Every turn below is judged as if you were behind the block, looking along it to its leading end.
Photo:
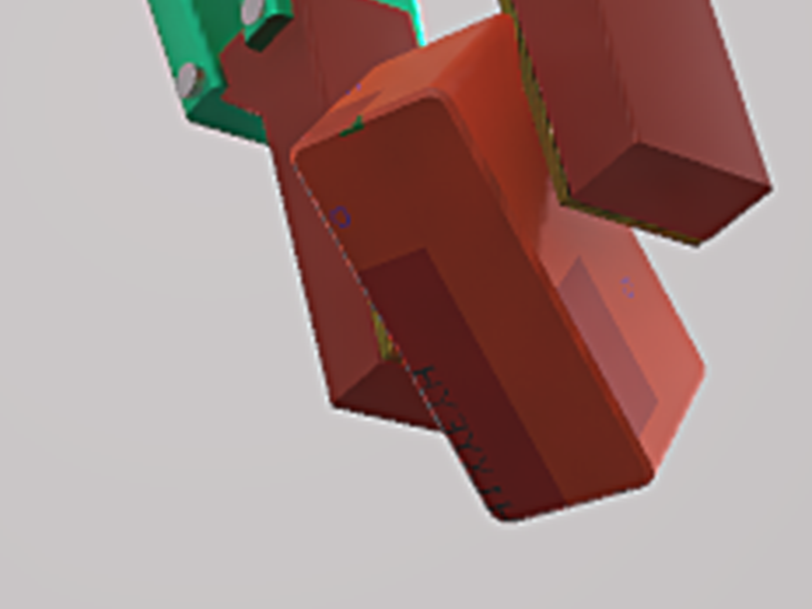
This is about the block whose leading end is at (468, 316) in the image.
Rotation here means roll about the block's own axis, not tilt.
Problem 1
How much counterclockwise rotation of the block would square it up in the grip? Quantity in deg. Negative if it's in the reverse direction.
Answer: -19
